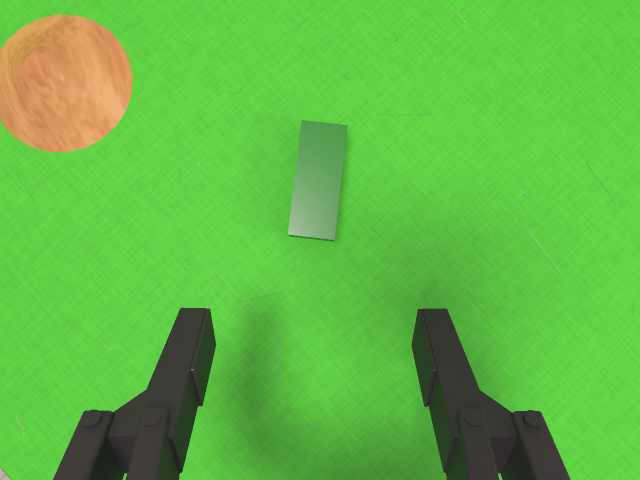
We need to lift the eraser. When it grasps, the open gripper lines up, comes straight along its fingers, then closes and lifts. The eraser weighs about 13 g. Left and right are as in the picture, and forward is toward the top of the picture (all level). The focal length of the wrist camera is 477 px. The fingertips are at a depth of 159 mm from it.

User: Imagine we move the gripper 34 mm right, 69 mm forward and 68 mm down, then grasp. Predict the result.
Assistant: A finger hits the eraser on the way in.
